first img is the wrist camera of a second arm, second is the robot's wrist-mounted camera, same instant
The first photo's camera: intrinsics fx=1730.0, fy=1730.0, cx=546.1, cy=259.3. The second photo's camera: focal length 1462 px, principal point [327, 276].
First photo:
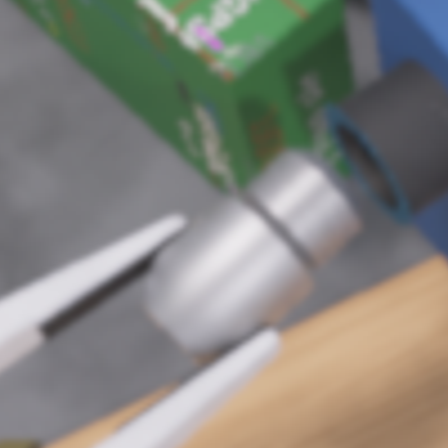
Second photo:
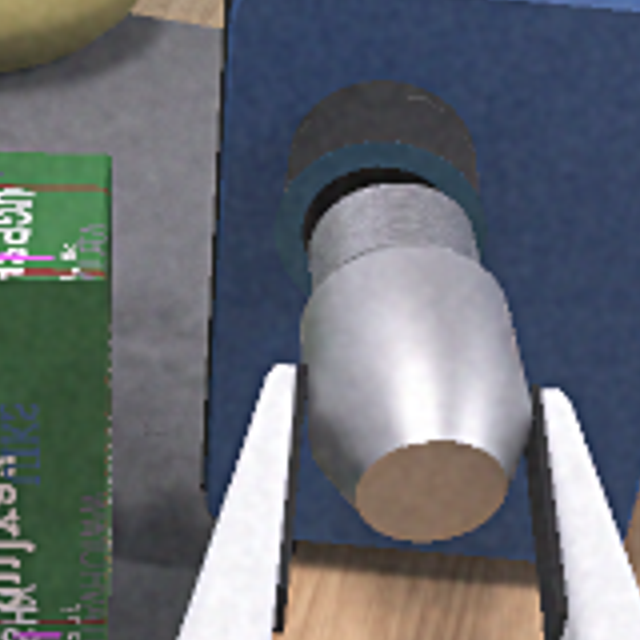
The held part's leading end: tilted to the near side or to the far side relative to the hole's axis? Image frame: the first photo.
Near side
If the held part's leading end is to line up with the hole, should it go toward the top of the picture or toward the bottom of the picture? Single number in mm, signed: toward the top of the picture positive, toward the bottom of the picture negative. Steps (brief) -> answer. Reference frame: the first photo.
Leading end at [334, 178], hole at [367, 166]
Gap along the axis ≈ 6.3 mm
Pushed straight in, it lands at [367, 156]
Its miss has a component of 8.3 px toward the top of the picture
Scale that way ≈ 6.4 px/mm
Offset = 8.3 / 6.4 = 1.3 mm
Final answer: -1.3
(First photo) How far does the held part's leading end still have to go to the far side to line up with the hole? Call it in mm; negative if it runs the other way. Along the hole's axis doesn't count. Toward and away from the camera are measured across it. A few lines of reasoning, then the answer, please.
The first photo: leading end at [334, 178], hole at [367, 166]
The second photo: leading end at [389, 233], hole at [380, 234]
Let g be the gap along the axis, d the offset away from the first photo's camera, and s the offset downward in the first photo
s ≈ -1.3 mm
In the first photo it looks 5.2 mm out along the axis: 0.97 g + 0.22 d = 5.2
In the second photo it looks -0.1 mm out along the axis: 0.54 g + 0.73 d + 0.41 s = -0.1
Solving: g = 6.3 mm, d = -4.1 mm
Final answer: 4.1
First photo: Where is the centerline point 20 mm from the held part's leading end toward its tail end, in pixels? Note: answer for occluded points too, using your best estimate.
[240, 267]
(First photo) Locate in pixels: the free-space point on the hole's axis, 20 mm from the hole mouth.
[263, 238]
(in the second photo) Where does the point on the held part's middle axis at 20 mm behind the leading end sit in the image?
[411, 370]
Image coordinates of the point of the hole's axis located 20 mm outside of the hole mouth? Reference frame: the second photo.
[378, 347]
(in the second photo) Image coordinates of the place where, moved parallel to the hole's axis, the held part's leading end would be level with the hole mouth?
[389, 201]
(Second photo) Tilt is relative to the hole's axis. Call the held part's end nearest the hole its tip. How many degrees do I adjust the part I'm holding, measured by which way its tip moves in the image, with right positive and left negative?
6°
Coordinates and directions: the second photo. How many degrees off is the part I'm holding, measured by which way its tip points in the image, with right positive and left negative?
-6°
